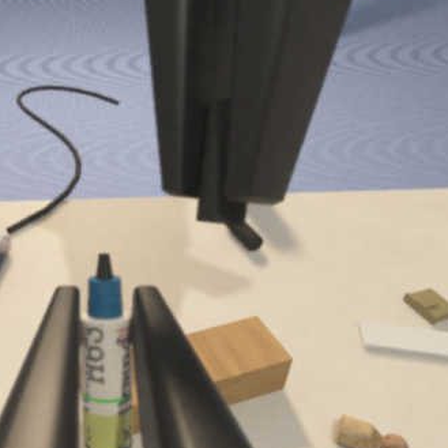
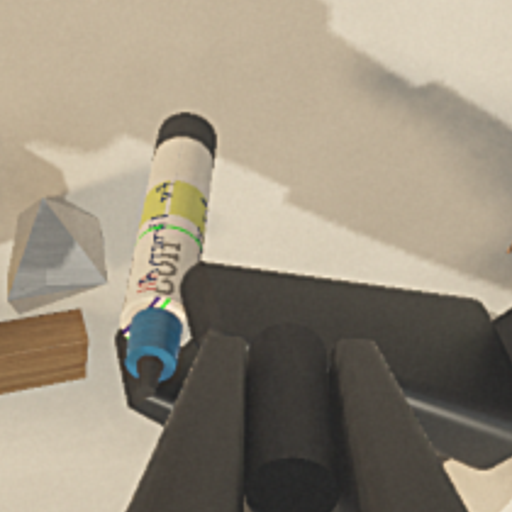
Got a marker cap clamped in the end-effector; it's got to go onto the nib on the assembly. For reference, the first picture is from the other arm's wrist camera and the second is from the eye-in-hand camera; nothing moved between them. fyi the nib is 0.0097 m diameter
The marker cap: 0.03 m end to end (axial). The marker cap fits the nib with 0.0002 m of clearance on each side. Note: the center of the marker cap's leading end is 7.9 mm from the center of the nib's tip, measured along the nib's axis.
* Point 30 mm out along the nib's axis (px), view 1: (101,136)
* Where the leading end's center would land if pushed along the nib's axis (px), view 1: (219,254)
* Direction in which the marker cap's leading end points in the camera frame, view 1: [-0.10, 0.99, 0.08]
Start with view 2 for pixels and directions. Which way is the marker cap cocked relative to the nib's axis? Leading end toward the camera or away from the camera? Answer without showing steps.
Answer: Away
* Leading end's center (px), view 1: (220,223)
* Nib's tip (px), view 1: (104,253)
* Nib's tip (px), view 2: (146,391)
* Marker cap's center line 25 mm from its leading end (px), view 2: (290,468)
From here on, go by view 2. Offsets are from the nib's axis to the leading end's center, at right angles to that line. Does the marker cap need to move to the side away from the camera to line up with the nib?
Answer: Yes
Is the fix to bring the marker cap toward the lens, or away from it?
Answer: Away from the lens, 19 mm.
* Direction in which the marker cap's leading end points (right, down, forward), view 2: [0.02, -0.52, 0.86]
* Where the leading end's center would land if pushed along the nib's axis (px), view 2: (287,319)
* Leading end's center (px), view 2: (287,354)
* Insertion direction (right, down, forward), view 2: [0.05, -0.64, 0.77]
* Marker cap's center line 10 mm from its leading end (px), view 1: (224,183)
